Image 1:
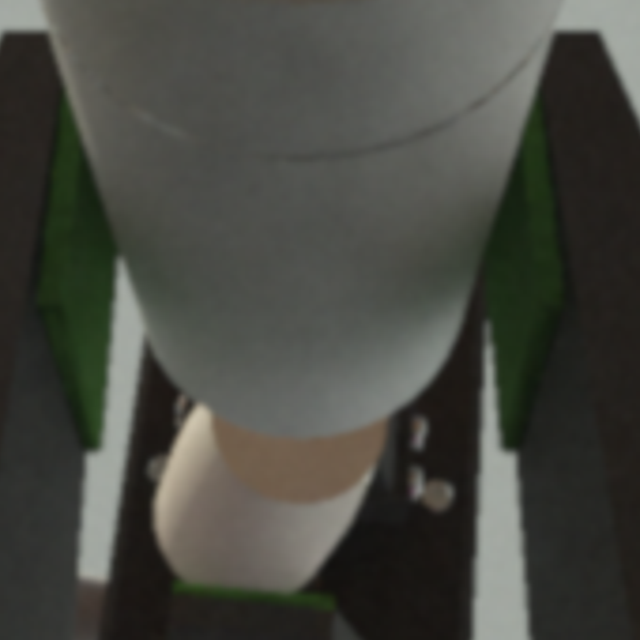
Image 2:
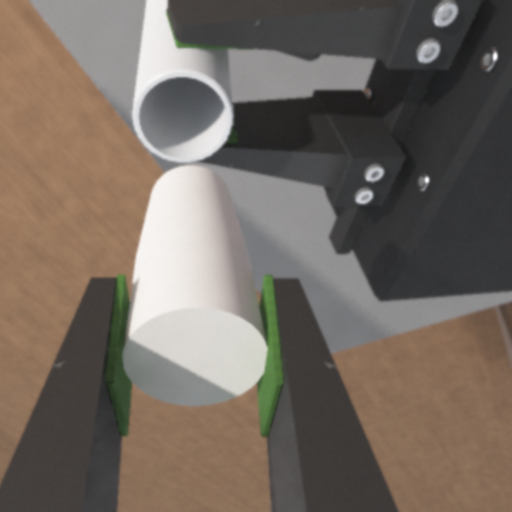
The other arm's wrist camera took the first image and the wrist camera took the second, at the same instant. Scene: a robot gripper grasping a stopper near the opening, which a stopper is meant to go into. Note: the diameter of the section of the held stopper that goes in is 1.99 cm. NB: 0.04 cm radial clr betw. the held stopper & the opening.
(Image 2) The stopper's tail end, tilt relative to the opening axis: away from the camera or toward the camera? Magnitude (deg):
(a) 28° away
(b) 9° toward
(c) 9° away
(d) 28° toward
b
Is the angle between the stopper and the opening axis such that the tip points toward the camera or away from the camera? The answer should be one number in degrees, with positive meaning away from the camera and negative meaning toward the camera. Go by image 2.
9
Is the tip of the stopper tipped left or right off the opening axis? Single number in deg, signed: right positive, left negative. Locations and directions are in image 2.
-1
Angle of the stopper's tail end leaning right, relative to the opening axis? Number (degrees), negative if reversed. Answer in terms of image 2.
1
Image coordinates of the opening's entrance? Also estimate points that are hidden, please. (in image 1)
(301, 278)
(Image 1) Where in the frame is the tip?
(299, 414)
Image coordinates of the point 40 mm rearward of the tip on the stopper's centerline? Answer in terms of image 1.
(248, 507)
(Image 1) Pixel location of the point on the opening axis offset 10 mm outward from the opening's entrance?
(301, 324)
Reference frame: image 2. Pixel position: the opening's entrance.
(183, 120)
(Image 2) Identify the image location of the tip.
(190, 202)
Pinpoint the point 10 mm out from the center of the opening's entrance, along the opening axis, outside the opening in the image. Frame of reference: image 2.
(182, 145)
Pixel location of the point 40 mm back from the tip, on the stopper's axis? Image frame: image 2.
(195, 345)
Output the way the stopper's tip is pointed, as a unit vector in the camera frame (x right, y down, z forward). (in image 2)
[-0.03, -0.72, 0.70]
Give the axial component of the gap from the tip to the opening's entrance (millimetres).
29.4 mm
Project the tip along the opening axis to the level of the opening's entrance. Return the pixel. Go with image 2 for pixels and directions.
(191, 120)
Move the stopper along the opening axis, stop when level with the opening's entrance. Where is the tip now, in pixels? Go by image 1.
(298, 305)
